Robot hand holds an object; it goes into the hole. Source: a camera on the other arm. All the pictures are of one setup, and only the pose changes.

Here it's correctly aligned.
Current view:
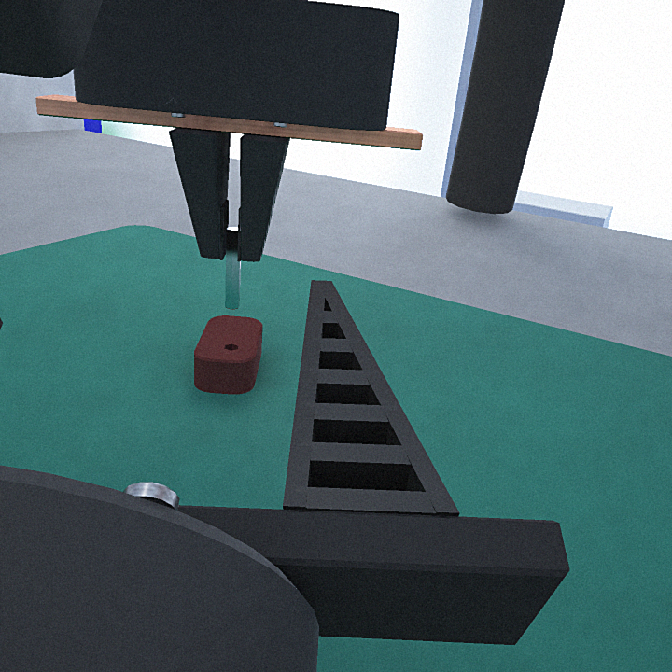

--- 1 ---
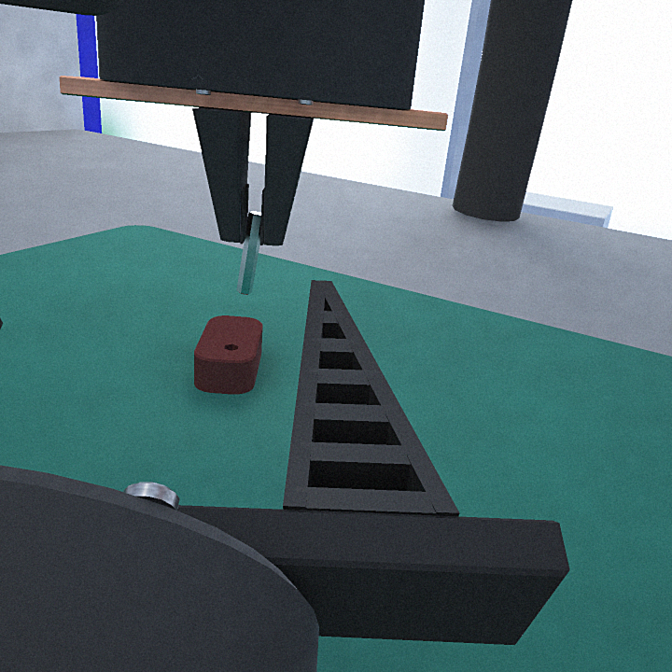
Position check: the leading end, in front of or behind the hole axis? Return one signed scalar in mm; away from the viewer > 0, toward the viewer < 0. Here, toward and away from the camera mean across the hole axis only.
-1
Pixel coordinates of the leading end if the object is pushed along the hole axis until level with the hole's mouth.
(242, 348)

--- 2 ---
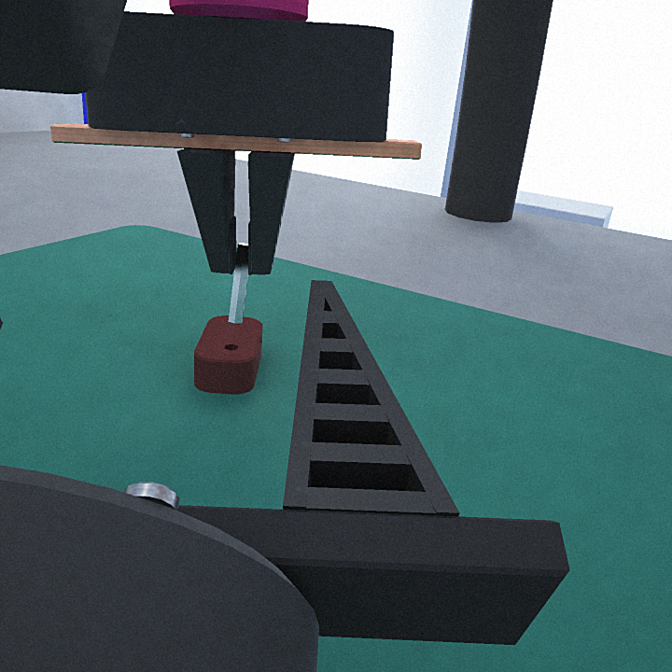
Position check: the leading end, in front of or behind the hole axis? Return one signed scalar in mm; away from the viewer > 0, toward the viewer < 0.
+1
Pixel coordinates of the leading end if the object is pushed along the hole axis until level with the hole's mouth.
(234, 346)

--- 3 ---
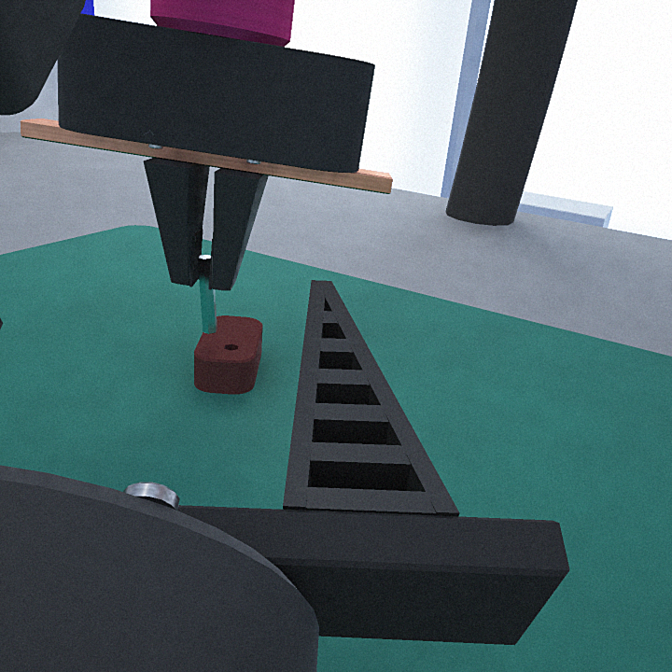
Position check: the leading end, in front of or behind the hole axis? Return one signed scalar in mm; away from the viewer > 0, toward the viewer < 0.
+3
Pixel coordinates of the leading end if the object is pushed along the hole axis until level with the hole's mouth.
(210, 344)

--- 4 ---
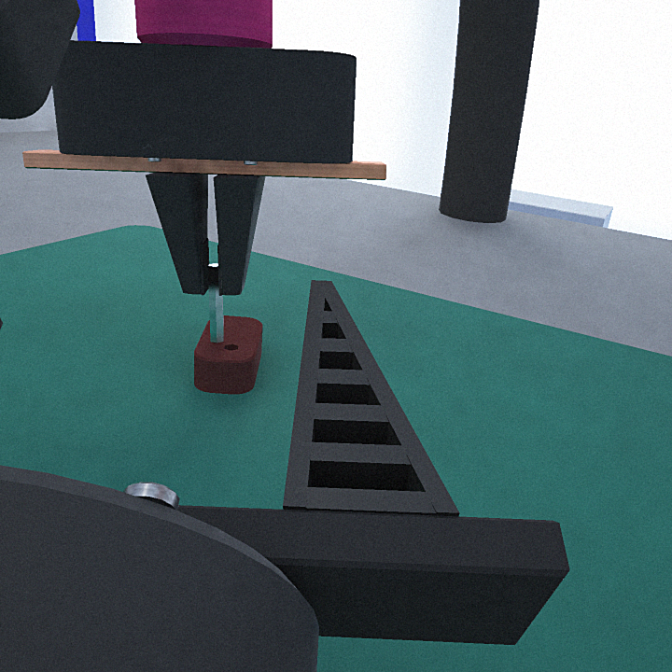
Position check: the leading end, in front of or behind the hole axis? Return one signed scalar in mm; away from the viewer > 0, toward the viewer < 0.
+3
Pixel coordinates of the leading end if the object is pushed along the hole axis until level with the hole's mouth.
(217, 344)

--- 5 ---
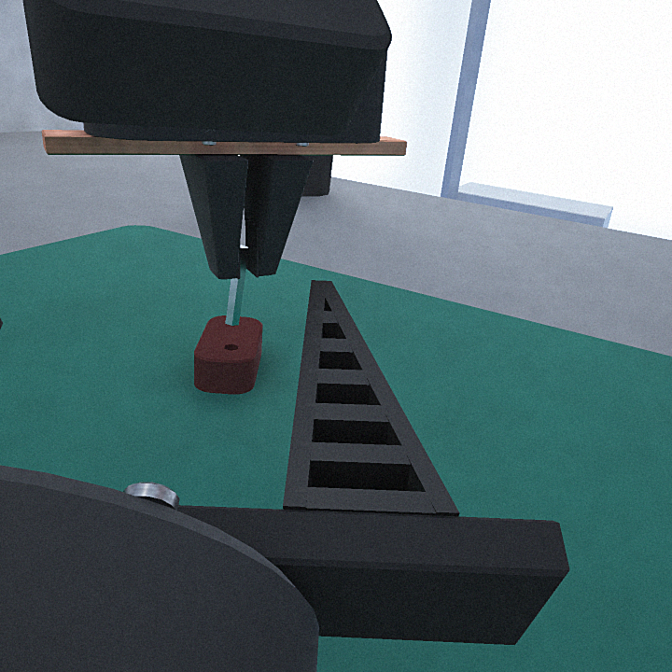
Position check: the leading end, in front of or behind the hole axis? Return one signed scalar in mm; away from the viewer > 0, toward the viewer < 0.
0
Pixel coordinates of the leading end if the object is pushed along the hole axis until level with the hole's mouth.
(231, 347)

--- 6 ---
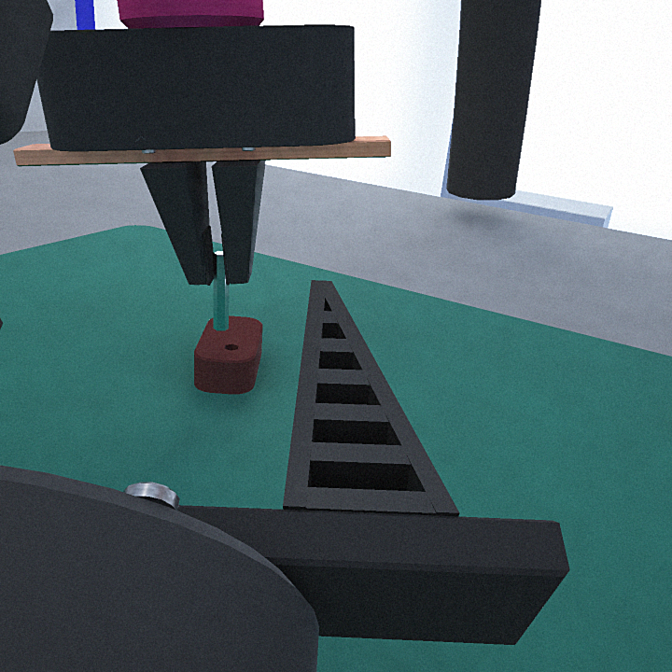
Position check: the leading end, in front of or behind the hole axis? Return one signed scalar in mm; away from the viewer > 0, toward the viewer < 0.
+1
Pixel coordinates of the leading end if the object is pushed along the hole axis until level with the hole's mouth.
(220, 346)

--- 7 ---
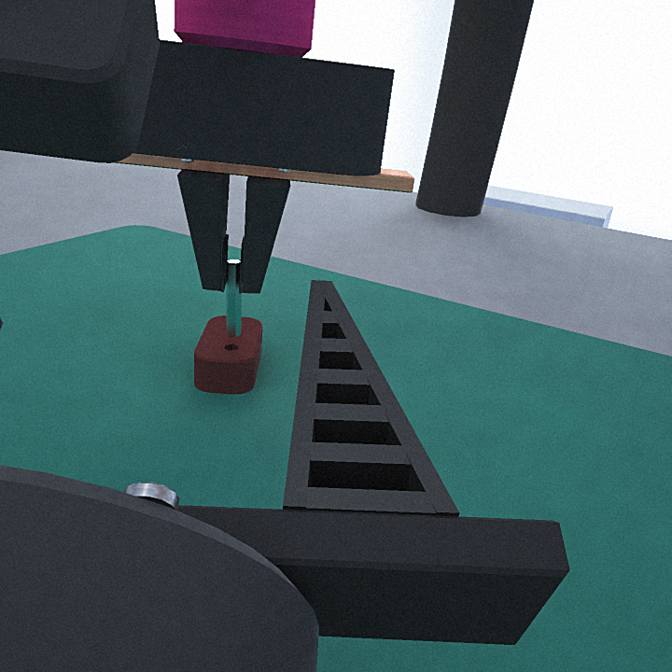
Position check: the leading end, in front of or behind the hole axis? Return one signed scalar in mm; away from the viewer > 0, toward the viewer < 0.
+6
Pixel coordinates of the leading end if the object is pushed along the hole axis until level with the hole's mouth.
(233, 340)
